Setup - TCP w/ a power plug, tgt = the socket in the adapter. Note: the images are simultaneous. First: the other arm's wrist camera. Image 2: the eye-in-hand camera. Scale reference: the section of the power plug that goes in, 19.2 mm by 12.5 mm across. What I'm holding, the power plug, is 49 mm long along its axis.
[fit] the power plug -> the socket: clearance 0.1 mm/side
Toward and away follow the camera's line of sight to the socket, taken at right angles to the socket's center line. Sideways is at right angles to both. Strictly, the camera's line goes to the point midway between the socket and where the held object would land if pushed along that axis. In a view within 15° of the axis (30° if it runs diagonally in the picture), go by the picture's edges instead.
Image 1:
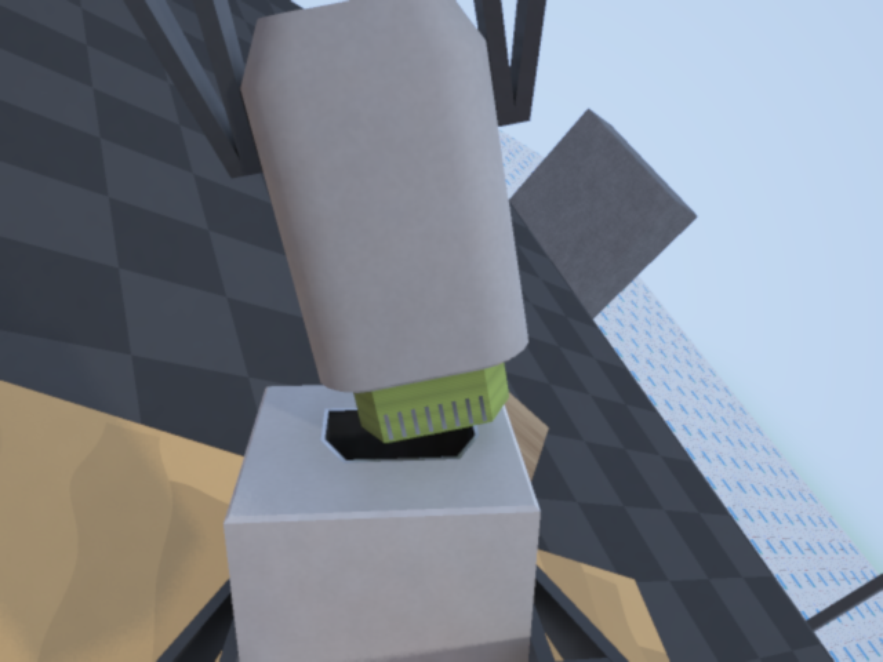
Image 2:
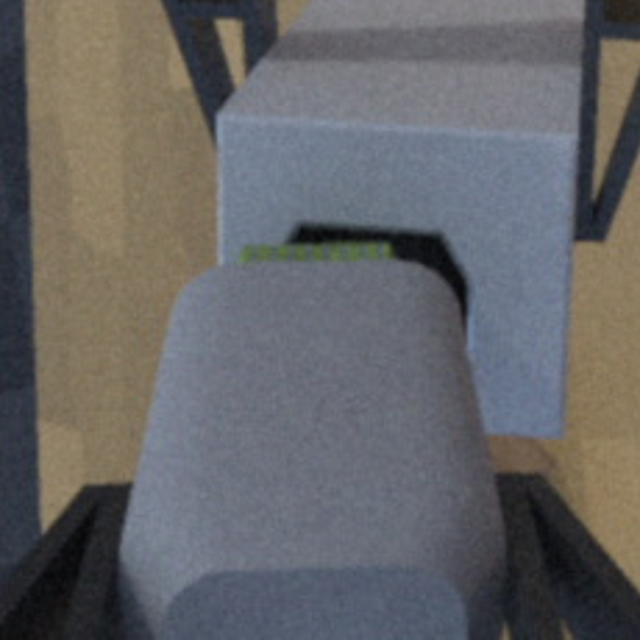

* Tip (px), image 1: (435, 408)
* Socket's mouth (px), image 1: (400, 432)
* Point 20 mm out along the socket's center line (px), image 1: (399, 287)
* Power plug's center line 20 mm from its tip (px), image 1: (405, 263)
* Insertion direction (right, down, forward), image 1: [-0.02, 0.93, 0.38]
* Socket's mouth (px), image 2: (369, 291)
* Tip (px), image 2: (316, 304)
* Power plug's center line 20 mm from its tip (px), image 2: (315, 414)
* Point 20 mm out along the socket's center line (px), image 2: (330, 396)
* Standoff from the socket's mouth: 3 mm
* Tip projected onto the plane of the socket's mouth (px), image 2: (323, 289)
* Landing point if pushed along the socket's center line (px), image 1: (434, 431)

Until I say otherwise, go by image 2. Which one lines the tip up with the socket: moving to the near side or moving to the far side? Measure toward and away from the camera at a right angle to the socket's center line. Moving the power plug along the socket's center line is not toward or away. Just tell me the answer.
Near side

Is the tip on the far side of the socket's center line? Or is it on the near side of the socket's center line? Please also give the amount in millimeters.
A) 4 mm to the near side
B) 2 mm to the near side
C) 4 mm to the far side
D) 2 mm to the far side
D

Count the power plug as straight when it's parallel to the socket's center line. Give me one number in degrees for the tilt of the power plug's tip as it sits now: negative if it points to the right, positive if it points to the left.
+10.3°
